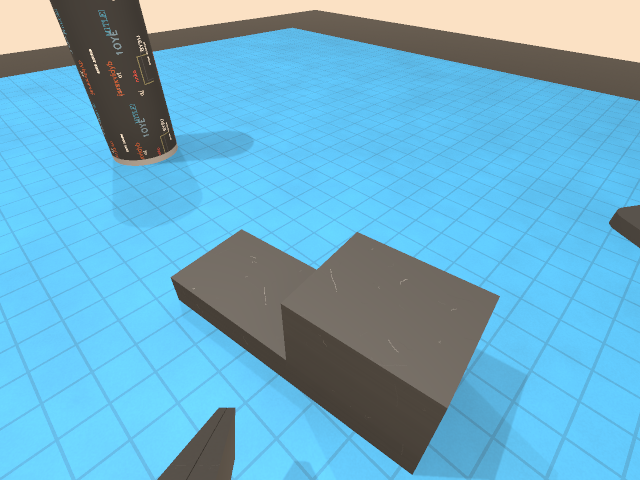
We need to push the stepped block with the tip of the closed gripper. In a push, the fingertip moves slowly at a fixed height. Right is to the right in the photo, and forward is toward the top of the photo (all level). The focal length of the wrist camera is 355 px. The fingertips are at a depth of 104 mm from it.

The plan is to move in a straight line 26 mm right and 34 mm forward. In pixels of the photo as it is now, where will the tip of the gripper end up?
(318, 331)

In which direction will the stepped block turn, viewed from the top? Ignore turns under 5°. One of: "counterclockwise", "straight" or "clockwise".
straight

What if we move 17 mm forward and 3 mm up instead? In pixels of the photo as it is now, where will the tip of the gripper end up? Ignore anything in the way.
(237, 369)

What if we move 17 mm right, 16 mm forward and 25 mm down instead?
(292, 413)
